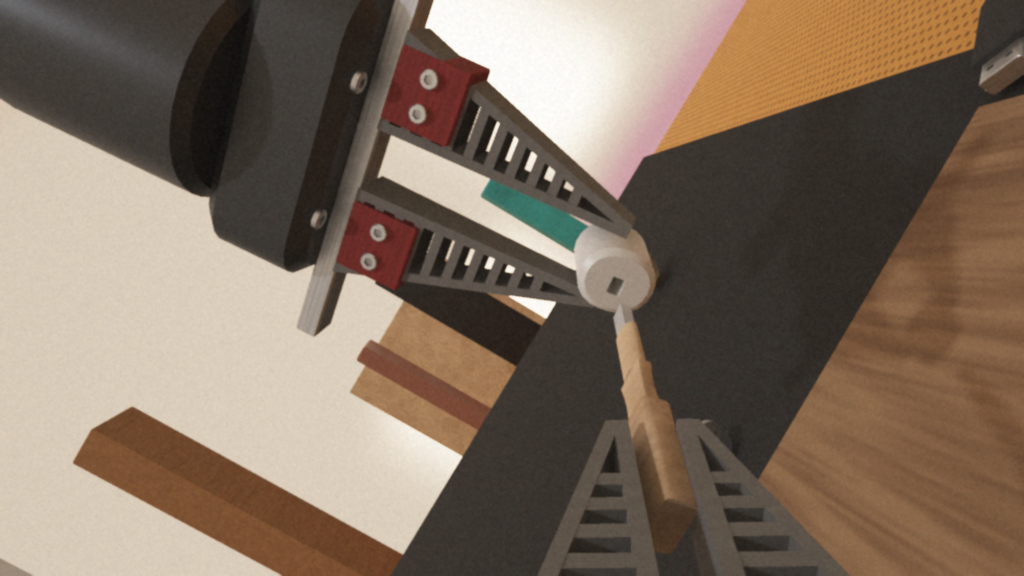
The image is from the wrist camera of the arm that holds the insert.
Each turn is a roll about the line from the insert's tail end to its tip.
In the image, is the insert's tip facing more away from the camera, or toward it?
Away
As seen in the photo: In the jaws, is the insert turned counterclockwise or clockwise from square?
Clockwise
